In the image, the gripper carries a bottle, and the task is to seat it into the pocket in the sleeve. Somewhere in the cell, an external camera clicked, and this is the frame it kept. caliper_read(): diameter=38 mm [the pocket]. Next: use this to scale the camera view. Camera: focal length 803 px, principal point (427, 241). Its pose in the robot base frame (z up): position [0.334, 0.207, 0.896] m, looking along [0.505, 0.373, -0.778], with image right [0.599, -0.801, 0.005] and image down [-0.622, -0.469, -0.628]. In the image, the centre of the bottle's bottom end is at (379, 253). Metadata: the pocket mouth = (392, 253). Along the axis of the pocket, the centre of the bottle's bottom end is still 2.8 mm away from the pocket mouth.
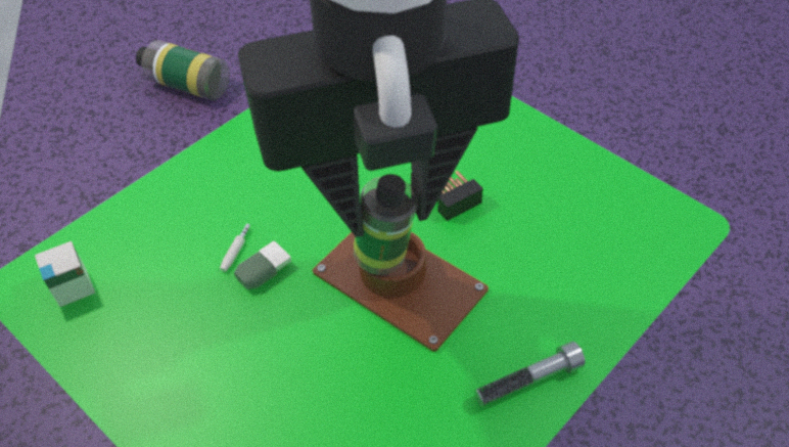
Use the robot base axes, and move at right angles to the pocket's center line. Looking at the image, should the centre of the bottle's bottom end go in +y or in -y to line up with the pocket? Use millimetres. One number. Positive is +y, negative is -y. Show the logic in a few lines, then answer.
Move right ≈ 9.0 mm, along [0.66, -0.75, 0.00]
Move away from the camera ≈ 2.4 mm, along [0.75, 0.66, 0.00]
y: 9.0 × -0.75 + 2.4 × 0.66 = -5.2 mm
Answer: -5.2
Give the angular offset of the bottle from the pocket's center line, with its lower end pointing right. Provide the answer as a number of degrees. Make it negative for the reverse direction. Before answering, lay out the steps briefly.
Lower end at (379, 253)
50 mm back along its center line: (386, 211)
If it were straight, that would be at (375, 205)
The difference has a component of 10.7 px right
At about 1.58 px/mm, that's 10.7 / 1.58 = 6.8 mm
Its top leans asin(6.8 / 50) = 8° that way, so its lower end points left
Answer: -8
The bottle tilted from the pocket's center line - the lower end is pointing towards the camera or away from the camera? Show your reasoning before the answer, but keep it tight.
If it were straight, the bottle would be seen about 38° from end-on
It's seen about 33° from end-on
Its top leans 38 - 33 = 5° towards the camera, so its lower end points away from the camera
Answer: away
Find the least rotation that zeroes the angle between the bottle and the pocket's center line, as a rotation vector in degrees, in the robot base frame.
[-10, -1, 0]
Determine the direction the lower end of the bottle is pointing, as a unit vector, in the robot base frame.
[-0.01, 0.17, -0.99]
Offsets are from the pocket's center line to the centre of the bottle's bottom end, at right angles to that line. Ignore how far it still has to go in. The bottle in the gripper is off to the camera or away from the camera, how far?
To the camera, 2.4 mm.
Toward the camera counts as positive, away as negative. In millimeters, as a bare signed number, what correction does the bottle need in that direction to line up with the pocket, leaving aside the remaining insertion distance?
-2.4
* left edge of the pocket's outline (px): (364, 254)
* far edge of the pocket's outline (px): (390, 231)
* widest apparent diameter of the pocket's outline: 55 px
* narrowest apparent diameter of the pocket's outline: 43 px
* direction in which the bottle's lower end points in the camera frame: [-0.15, 0.55, 0.83]
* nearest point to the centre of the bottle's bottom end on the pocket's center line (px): (392, 250)
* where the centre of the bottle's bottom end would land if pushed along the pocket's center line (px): (379, 256)
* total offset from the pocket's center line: 9.3 mm
